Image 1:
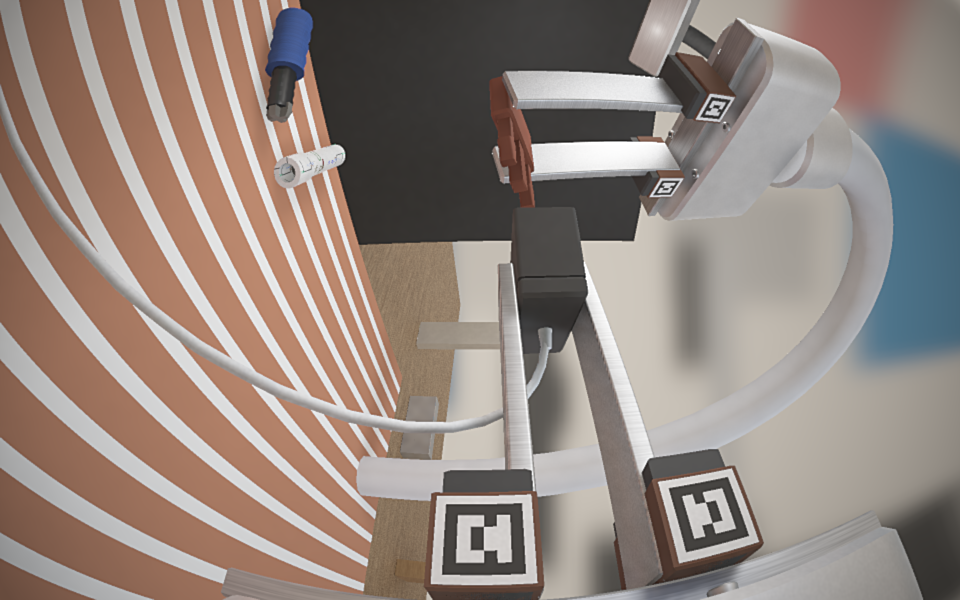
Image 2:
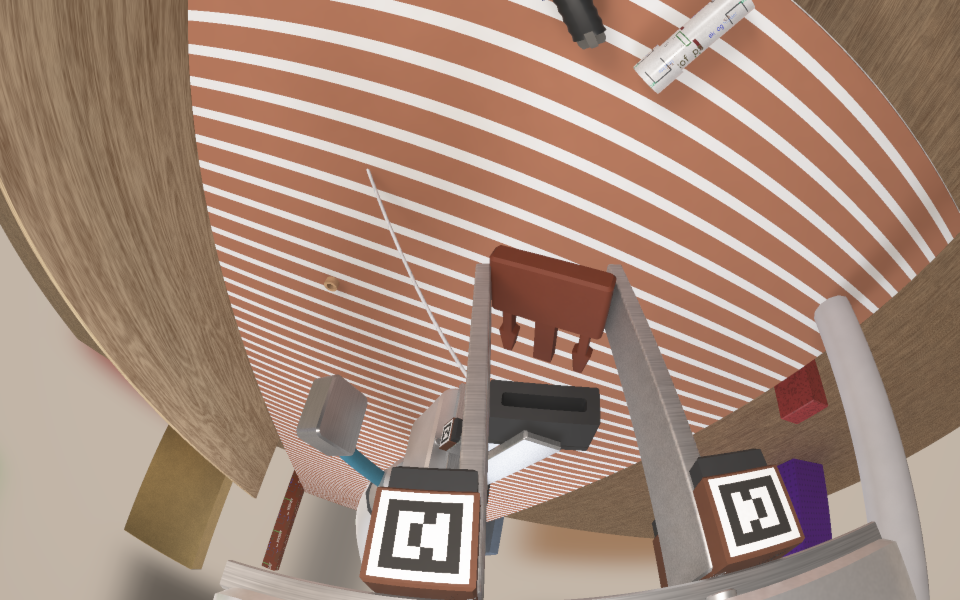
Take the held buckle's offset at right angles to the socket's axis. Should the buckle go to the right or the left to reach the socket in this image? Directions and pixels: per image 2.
The right
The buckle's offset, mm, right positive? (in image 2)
-3.7 mm
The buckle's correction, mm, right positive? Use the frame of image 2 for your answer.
3.7 mm
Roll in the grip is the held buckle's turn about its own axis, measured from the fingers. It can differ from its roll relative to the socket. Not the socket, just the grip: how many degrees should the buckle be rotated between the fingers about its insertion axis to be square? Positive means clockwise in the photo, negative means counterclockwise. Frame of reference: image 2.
-24°
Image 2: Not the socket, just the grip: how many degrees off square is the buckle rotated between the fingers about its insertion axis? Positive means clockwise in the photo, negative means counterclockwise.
24°
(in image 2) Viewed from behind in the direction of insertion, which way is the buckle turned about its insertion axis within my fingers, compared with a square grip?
Clockwise
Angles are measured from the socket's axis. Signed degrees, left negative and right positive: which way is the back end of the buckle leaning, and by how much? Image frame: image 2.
-2°
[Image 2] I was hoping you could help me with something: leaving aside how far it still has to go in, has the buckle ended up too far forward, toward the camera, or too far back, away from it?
back
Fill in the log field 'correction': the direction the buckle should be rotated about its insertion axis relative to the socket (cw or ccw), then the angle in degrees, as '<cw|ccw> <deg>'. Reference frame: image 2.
ccw 18
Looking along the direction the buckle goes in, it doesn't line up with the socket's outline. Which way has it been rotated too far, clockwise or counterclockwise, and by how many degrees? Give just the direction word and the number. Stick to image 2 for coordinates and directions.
clockwise 18
